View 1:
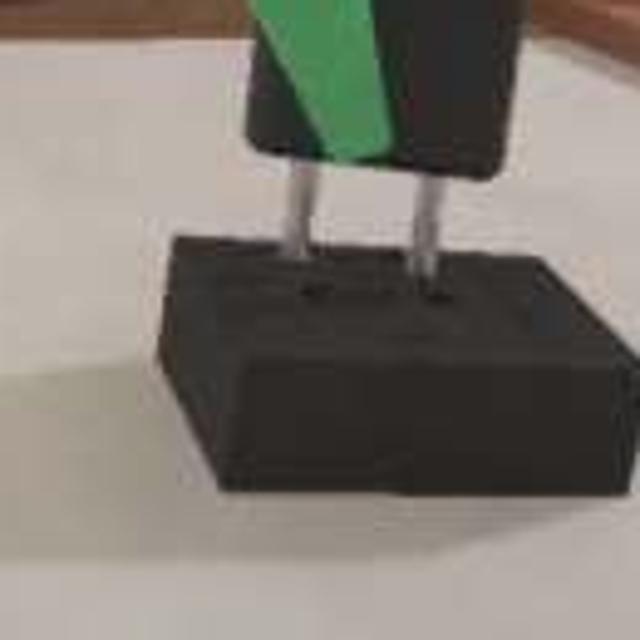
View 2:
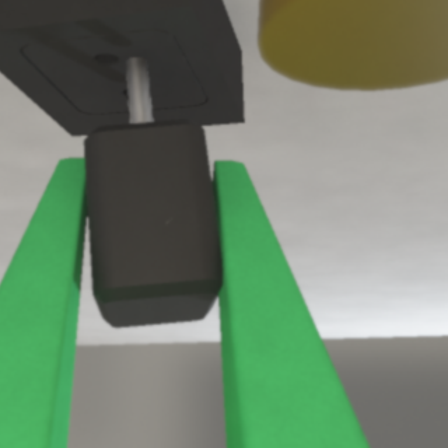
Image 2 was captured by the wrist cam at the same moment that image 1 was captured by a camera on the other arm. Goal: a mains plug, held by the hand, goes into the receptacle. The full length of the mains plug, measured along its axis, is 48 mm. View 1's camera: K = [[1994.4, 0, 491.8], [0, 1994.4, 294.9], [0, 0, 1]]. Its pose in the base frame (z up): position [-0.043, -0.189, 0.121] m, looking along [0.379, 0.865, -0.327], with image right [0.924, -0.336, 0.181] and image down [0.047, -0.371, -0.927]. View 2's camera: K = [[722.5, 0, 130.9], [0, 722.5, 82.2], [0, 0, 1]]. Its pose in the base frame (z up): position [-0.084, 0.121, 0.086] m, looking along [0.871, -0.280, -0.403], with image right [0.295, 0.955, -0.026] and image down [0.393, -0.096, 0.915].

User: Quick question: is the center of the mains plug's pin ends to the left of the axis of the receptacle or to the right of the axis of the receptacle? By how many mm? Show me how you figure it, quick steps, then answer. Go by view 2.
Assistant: Tip at (136,80), receptacle at (120,77)
Gap along the axis ≈ 2.4 mm
Pushed straight in, it lands at (136,70)
Its miss has a component of 16.5 px to the right
Scale that way ≈ 4.54 px/mm
Offset = 16.5 / 4.54 = 3.6 mm
=> 3.6 mm right
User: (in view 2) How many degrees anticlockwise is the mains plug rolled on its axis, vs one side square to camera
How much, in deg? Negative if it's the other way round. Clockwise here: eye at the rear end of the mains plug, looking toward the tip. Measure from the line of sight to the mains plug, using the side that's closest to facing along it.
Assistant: -2
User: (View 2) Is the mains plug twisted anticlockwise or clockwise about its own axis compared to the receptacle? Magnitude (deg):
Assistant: 16° clockwise
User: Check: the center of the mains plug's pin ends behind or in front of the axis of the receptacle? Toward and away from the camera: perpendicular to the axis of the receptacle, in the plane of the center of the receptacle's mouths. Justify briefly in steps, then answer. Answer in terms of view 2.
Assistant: View 2: tip at (136,80), receptacle at (120,77)
View 1: tip at (357,268), receptacle at (381,295)
Let g be the gap along the axis, d the offset away from view 2's camera, and s the offset to the right in view 2
s ≈ 3.6 mm
In view 2 it looks 0.4 mm out along the axis: 0.91 g + 0.41 d - 0.01 s = 0.4
In view 1 it looks -4.3 mm across the axis (right is positive): 1.0 d - 0.04 s = -4.3
Solving: g = 2.4 mm, d = -4.2 mm
=> in front
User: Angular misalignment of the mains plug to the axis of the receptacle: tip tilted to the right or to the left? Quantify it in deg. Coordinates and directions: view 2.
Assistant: 6° left
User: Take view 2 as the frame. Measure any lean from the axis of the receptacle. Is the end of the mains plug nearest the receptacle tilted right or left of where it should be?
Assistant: left
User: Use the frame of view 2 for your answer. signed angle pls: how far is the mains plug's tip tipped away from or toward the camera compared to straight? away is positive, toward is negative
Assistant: +2°
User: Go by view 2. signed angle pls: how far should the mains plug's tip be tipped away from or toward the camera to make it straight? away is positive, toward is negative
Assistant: -2°
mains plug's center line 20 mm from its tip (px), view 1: (373,137)
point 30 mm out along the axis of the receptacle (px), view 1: (415,102)
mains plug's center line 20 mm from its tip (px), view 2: (145,168)
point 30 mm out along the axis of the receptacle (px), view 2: (115,210)
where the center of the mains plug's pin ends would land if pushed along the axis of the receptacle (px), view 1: (354,283)
